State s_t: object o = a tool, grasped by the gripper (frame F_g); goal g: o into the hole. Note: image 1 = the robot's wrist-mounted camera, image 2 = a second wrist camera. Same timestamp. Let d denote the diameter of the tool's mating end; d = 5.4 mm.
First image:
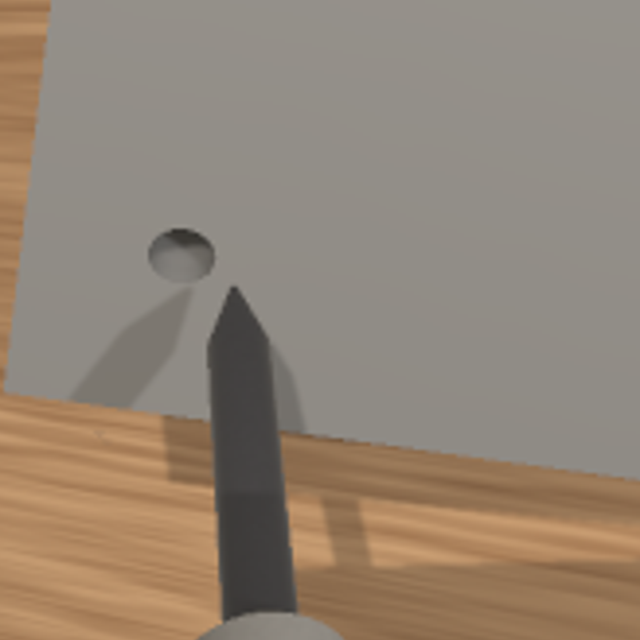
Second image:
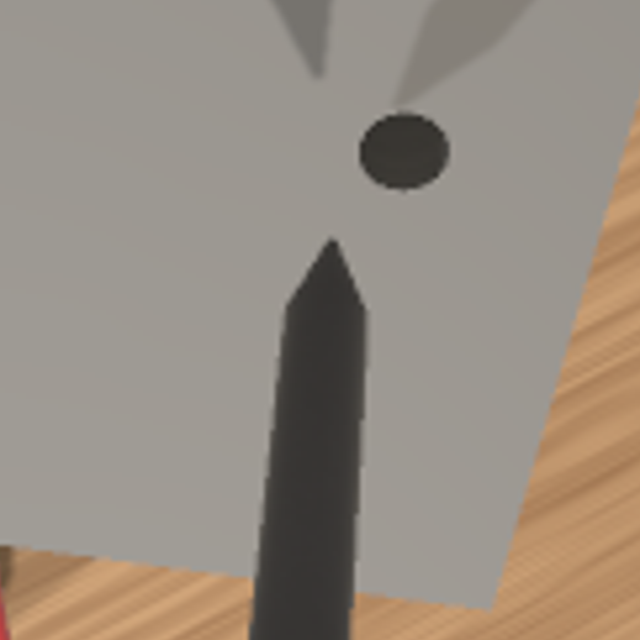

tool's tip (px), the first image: [233, 289]
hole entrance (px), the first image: [182, 256]
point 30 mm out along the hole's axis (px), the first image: [150, 491]
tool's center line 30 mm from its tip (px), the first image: [254, 544]
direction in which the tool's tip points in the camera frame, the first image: [-0.10, -0.42, 0.90]
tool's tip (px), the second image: [332, 244]
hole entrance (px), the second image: [404, 152]
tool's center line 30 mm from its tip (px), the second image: [305, 573]
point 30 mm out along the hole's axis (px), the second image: [448, 447]
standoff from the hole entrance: 8 mm
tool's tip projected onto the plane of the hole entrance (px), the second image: [326, 178]
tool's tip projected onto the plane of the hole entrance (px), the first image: [238, 237]

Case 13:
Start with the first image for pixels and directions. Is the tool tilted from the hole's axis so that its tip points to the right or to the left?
left

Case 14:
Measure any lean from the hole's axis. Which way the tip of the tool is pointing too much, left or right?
It points too much to the left.

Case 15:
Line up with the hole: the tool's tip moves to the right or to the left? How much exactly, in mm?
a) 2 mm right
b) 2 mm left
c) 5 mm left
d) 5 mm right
c

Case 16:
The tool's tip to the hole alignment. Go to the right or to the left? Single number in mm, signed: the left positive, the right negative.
5

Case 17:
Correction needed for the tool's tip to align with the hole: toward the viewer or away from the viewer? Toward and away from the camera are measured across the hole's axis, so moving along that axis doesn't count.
away

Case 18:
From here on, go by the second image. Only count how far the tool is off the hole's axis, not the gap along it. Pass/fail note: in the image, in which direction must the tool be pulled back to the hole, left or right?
Right

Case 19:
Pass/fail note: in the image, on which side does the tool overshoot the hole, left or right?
Left
